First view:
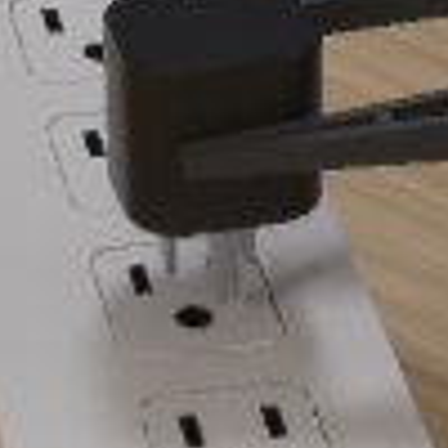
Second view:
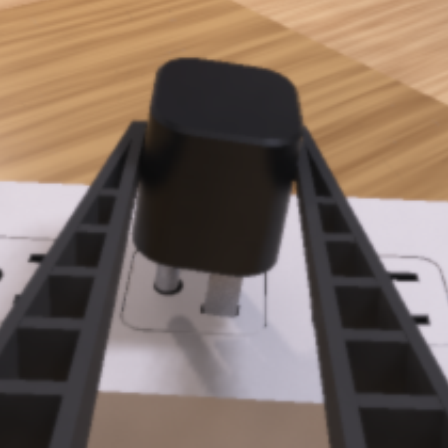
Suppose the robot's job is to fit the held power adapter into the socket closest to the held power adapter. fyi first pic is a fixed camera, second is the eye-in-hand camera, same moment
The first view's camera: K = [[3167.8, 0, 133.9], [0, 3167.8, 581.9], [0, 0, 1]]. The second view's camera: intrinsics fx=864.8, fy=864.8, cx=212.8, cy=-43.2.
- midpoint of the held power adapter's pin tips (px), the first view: (215, 276)
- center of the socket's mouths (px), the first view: (186, 294)
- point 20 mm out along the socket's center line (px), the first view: (190, 190)
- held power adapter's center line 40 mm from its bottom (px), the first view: (212, 44)
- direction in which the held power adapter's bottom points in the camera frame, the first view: [0.03, 0.81, 0.59]
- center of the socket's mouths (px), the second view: (196, 286)
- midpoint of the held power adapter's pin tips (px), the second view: (194, 289)
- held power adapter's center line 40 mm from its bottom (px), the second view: (224, 114)
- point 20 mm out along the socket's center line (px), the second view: (198, 204)
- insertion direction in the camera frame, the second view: [-0.02, 0.95, 0.32]
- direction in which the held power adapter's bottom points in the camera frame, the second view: [-0.15, 0.94, 0.31]
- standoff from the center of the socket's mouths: 3.1 mm
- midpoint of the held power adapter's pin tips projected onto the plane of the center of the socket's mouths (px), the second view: (194, 301)
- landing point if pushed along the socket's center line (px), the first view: (214, 292)
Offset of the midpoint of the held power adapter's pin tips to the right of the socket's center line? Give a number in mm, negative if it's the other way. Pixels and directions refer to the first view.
4.4
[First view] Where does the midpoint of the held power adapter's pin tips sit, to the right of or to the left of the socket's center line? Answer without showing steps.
right
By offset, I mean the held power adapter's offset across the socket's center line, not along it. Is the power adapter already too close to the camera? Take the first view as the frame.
No
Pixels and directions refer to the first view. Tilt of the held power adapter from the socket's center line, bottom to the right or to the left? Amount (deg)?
right, 3°
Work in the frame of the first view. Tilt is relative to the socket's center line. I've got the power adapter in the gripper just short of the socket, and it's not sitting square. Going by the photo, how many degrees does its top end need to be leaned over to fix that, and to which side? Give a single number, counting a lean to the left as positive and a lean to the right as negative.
-3°
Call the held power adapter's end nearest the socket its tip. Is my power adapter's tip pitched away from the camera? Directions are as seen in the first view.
No.
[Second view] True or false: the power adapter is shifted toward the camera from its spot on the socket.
True
